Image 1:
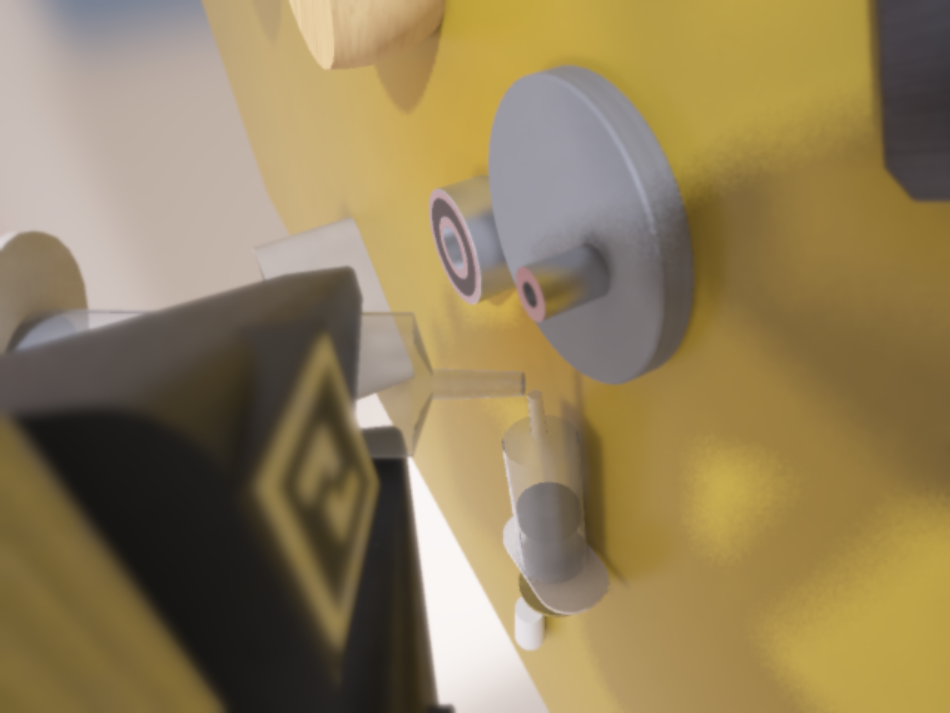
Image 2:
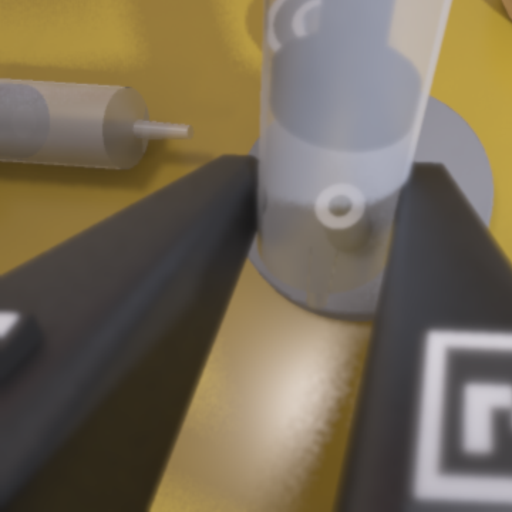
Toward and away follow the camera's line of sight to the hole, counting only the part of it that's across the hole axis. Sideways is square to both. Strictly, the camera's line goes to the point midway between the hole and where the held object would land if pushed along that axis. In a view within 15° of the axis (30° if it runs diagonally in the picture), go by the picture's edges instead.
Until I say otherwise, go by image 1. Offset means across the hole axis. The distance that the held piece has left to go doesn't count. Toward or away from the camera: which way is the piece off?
Toward the camera

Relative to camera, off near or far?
Near

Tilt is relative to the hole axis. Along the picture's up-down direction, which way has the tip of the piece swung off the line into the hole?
Downward

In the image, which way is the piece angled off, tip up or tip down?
Tip down

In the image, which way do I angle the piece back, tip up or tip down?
Tip up

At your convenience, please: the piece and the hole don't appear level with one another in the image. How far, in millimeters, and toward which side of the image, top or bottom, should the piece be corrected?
Toward the top, 14.8 mm

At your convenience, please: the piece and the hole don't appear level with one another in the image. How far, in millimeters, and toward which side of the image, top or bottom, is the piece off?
Toward the bottom, 14.8 mm

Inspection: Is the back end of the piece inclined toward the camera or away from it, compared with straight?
The back end is inclined 11° away from the camera.

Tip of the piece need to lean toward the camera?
No

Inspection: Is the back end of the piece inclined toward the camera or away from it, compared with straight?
The back end is inclined 11° away from the camera.
